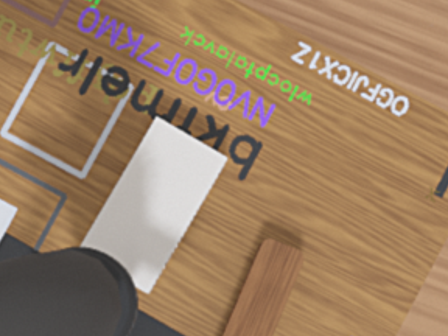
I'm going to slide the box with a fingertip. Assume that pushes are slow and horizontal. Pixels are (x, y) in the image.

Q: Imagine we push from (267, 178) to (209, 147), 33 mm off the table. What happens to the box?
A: It slides, and turns counterclockwise by about 15° (seen from above).
